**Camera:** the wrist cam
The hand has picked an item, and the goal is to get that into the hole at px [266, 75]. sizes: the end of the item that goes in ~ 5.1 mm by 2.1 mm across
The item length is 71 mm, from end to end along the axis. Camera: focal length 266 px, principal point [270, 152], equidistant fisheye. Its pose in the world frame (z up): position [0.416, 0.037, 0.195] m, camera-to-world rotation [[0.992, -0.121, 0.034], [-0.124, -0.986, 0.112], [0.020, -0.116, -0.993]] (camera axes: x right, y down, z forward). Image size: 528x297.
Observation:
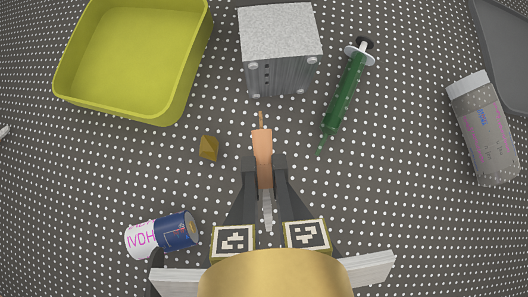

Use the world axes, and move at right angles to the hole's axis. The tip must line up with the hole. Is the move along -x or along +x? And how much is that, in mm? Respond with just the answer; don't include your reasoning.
6.8 mm +x

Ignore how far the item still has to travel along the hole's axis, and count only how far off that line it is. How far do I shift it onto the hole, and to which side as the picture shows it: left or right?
6.9 mm to the right

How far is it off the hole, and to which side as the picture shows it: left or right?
6.9 mm to the left

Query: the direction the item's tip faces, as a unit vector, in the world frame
[0.05, 1.00, 0.02]

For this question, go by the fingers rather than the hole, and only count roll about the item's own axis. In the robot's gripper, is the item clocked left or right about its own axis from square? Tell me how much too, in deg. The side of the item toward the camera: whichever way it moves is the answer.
Hard to tell from this view: probably between 23.0° left and 33.0° right. A closer look or another angle would help.

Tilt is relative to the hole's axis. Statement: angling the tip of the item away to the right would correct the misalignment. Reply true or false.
false

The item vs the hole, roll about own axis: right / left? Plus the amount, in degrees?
Can't tell exactly from this view: probably between 49.0° left and 7.0° right. A closer look or another angle would help.

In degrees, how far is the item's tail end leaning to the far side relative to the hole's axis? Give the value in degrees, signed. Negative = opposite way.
1.1

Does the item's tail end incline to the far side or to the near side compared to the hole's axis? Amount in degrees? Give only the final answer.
1.1° to the far side

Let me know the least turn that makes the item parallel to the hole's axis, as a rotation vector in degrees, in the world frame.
[-1, 0, 3]

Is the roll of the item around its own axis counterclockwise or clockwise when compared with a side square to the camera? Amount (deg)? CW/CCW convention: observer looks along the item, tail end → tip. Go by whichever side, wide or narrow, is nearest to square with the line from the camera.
Can't tell exactly from this view: probably between 21.0° clockwise and 35.0° counterclockwise. A closer look or another angle would help.
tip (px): [260, 112]
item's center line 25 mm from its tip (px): [263, 153]
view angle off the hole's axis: 67.0°
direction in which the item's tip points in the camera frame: [-0.08, -0.99, 0.09]
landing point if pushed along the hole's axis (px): [256, 77]
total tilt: 3.1°
